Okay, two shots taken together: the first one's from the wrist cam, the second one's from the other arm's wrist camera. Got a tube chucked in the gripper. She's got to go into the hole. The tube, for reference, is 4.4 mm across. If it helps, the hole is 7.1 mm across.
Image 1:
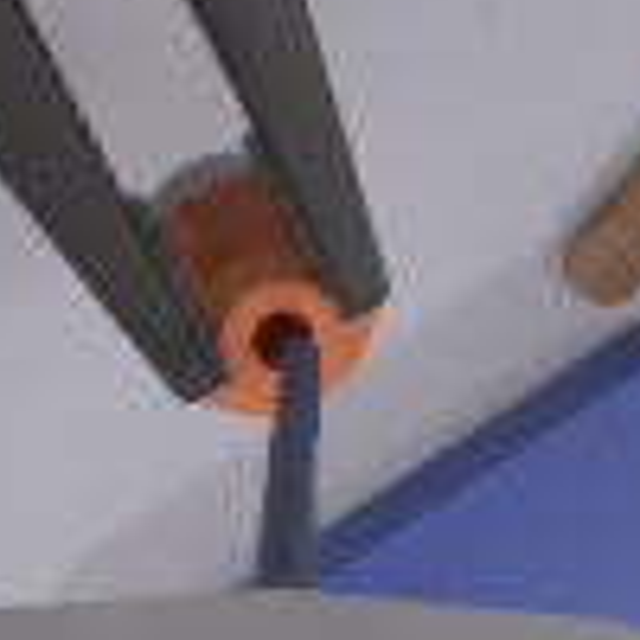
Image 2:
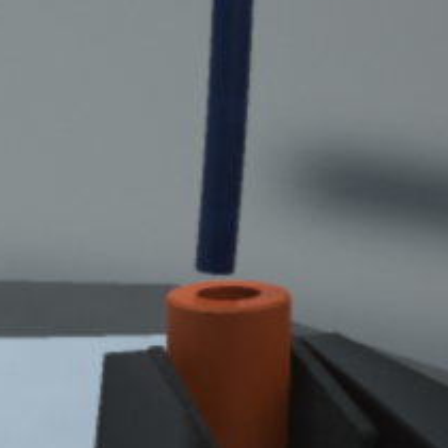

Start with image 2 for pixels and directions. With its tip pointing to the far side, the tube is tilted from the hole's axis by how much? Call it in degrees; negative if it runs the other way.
0.8
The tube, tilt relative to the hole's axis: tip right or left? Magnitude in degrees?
6.1 degrees left
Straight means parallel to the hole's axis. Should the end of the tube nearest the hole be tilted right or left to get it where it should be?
right
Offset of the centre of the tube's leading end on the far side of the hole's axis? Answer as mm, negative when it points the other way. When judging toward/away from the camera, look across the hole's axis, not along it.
1.4
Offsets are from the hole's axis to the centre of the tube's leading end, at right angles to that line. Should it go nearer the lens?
Yes
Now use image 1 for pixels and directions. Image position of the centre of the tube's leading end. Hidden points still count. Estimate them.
(300, 354)
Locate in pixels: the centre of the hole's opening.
(283, 341)
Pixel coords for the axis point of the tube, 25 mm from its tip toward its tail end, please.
(297, 398)
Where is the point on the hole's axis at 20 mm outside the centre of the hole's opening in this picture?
(300, 373)
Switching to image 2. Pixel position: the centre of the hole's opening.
(228, 293)
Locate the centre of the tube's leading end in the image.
(214, 270)
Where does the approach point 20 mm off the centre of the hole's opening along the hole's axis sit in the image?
(223, 105)
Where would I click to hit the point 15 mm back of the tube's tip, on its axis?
(225, 132)
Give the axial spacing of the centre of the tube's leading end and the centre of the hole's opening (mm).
2.2
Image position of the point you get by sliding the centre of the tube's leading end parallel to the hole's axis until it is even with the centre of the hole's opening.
(214, 290)
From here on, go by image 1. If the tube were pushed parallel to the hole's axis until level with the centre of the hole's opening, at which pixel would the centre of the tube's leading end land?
(298, 350)
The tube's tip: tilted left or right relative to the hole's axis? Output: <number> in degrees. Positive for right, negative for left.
6.2
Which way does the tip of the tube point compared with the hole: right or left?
Right
